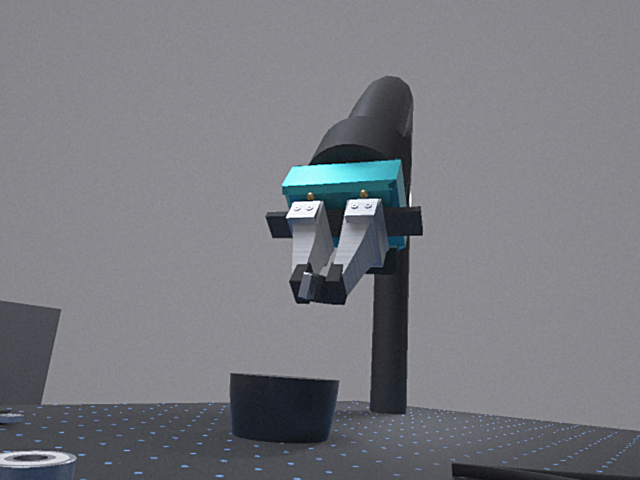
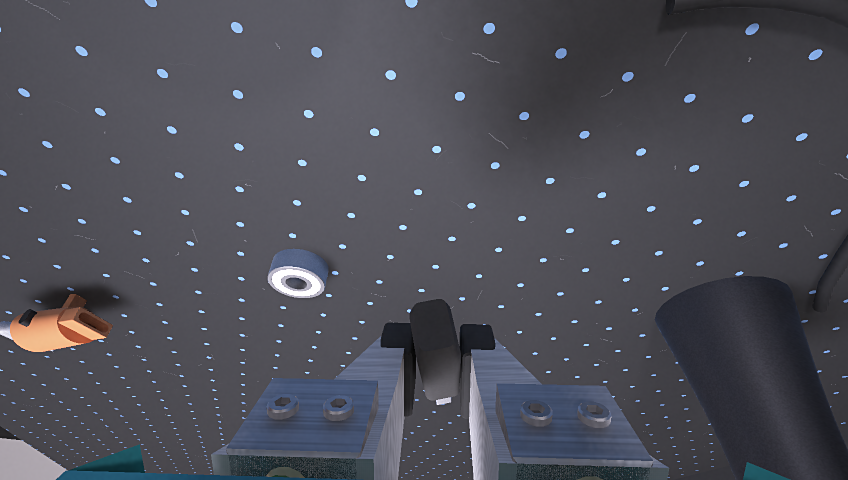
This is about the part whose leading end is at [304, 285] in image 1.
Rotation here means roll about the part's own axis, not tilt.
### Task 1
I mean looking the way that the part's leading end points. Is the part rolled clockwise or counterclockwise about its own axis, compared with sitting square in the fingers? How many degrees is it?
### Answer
Counterclockwise, 11.8°
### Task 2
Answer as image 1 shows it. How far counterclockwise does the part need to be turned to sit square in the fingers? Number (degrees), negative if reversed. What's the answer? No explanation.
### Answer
11.8
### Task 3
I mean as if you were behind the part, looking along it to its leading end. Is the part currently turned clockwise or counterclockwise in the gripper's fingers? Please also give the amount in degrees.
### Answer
Counterclockwise, 11.8°
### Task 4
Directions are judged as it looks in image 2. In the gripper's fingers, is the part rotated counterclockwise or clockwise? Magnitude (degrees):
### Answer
Counterclockwise, 11.8°
